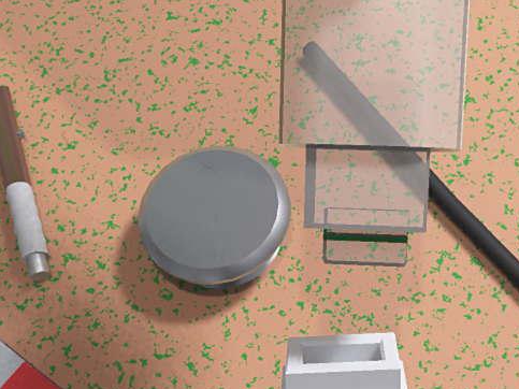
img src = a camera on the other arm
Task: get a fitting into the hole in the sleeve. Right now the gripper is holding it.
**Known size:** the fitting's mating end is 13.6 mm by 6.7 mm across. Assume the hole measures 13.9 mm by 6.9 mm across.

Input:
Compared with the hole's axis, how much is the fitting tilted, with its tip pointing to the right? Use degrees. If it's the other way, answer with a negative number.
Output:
-4
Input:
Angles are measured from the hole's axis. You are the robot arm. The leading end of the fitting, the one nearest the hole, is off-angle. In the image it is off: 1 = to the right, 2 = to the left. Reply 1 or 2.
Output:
2
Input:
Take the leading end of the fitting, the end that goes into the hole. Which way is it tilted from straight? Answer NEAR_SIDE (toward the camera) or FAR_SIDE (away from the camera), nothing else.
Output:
NEAR_SIDE
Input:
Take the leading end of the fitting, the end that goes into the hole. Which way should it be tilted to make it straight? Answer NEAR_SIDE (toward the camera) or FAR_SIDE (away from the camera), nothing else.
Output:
FAR_SIDE
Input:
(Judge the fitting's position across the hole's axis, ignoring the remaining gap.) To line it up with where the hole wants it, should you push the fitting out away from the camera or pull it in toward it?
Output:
Push out
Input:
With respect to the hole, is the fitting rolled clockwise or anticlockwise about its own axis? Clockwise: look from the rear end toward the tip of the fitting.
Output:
Clockwise
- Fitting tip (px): [365, 263]
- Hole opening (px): [341, 350]
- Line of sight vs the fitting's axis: 84°
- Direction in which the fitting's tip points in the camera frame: [-0.03, 0.99, 0.14]
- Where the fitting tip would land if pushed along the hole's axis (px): [367, 356]
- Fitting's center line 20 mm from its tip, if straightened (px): [361, 145]
